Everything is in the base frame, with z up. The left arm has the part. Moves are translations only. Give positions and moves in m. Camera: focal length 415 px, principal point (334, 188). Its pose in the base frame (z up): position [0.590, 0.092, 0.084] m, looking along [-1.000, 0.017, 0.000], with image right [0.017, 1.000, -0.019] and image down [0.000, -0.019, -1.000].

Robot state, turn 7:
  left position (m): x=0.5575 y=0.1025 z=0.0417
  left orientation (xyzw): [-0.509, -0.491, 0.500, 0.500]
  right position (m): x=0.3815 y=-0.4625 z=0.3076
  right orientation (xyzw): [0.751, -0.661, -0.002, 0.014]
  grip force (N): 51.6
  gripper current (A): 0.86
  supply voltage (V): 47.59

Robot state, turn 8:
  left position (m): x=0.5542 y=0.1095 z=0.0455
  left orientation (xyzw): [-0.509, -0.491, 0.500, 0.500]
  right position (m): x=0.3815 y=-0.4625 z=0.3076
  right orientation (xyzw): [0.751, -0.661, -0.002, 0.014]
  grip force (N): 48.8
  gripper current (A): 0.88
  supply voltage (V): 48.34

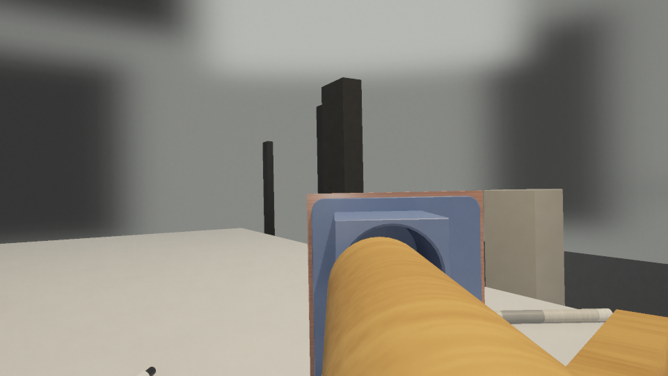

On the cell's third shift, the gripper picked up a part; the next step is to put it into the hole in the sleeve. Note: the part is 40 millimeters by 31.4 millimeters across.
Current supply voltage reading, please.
48.34 V
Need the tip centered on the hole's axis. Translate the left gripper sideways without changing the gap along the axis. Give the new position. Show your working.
Now at x=0.5542 y=0.1095 z=0.0455
Move by x=0.0001 y=0.0060 z=0.0033
x: 0.5542 + 0.0001 = 0.5543
y: 0.1095 + 0.0060 = 0.1155
z: 0.0455 + 0.0033 = 0.0488
Answer: x=0.5543 y=0.1155 z=0.0488
